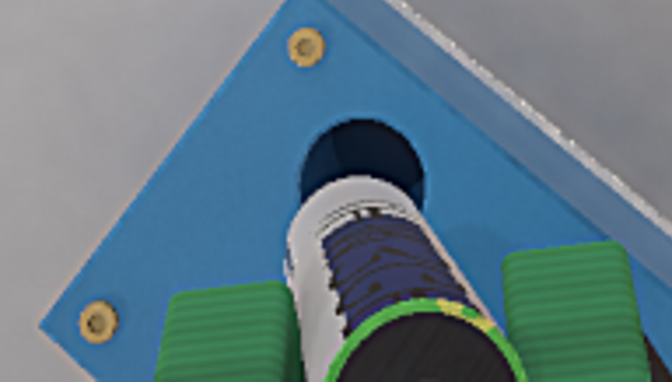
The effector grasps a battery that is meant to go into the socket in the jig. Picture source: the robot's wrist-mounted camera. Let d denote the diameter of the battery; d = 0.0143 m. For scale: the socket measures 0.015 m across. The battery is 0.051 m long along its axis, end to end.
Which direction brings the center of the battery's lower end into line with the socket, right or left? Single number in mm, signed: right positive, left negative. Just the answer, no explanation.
-2
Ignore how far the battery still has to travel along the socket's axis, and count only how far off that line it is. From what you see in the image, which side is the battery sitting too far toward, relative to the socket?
The right
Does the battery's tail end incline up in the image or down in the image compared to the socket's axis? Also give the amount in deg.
up, 2°
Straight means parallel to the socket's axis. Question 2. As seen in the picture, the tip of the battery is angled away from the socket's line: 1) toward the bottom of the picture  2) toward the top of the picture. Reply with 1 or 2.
1
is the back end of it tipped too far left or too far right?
right
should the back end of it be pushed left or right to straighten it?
left
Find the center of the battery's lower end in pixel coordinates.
(357, 254)
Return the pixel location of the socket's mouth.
(362, 186)
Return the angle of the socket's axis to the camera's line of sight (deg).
12°
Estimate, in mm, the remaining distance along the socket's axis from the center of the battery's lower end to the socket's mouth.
Can't tell exactly when looking along the axis: about 19 to 39 mm. A side view would help.
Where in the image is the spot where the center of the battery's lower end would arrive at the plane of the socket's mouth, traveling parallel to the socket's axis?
(382, 190)
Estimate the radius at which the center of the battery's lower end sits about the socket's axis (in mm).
2 mm
